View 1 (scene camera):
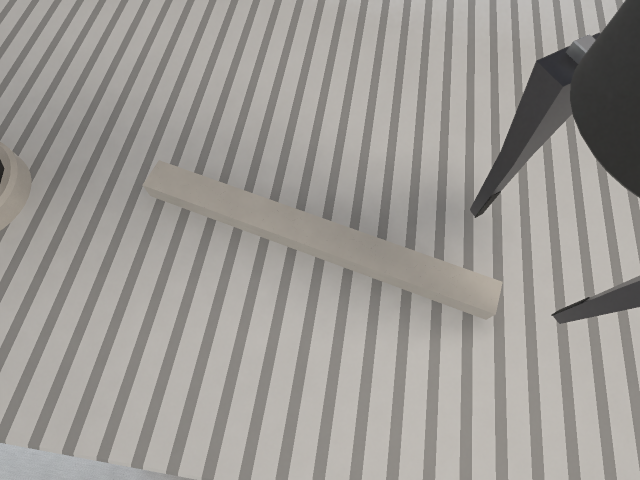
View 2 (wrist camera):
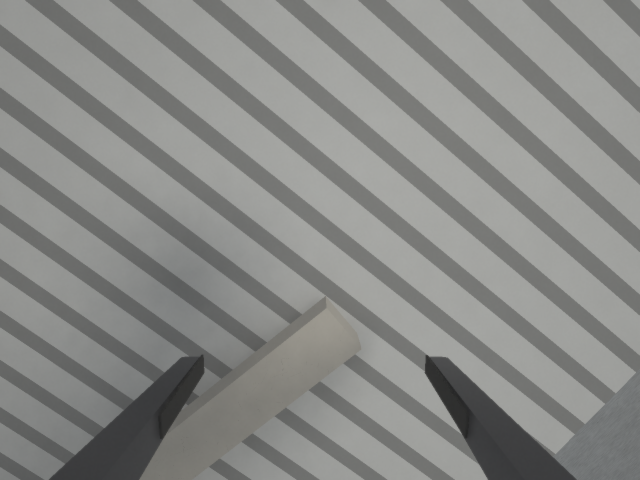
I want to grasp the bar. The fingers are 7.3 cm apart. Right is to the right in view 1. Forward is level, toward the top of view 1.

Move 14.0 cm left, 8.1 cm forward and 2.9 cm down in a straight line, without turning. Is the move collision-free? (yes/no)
yes
